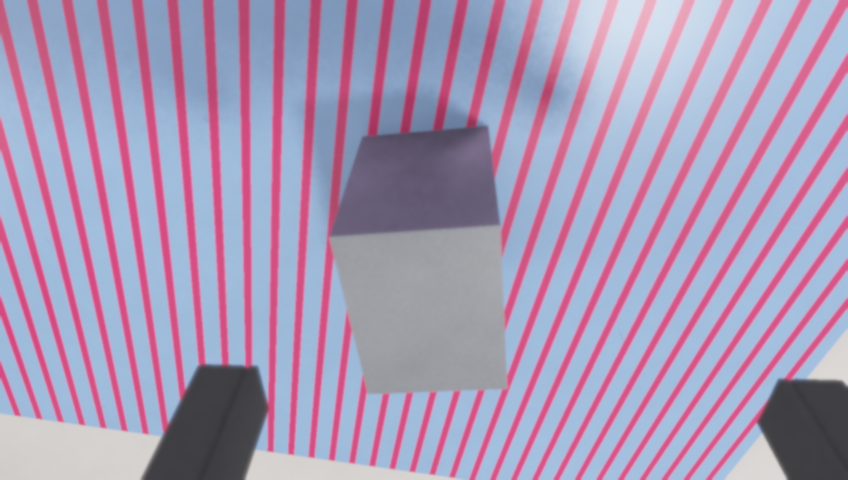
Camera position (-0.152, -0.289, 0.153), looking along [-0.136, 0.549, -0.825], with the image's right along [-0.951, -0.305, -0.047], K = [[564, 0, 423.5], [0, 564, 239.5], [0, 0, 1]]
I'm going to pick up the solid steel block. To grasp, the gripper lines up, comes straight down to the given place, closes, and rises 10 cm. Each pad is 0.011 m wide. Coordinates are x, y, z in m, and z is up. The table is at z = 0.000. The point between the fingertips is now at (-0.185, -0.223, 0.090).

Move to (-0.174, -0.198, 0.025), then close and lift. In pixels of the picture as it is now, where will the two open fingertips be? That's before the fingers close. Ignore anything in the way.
(276, 252) and (566, 256)

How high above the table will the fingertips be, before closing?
0.025 m

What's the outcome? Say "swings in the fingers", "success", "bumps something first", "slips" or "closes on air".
success

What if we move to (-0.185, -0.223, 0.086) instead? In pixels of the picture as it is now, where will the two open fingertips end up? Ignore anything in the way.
(272, 365) and (753, 377)
